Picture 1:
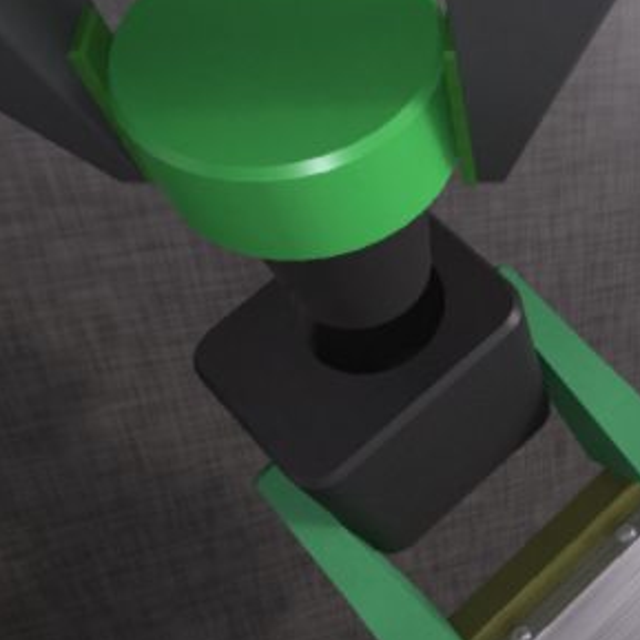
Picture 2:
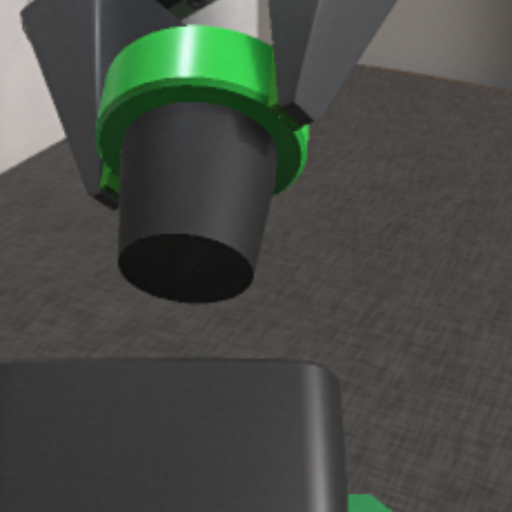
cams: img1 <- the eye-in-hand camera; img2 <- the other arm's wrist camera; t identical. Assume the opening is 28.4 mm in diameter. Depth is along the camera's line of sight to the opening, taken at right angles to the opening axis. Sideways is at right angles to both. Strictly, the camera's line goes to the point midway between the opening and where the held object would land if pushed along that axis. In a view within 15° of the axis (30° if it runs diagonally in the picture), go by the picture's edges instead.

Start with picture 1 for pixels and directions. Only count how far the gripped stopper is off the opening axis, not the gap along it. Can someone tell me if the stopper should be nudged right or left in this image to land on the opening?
It should be nudged left.
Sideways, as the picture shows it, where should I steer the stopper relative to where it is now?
Further left
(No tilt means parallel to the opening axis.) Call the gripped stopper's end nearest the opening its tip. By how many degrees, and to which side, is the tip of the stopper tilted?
7° to the left
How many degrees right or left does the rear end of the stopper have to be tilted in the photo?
7° left.
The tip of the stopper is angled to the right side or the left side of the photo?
It is angled to the left side.
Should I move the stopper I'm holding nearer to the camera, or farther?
I should move it farther.
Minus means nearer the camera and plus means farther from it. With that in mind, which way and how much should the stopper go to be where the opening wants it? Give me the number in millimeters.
+9.5 mm
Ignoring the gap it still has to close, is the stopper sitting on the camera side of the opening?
Yes
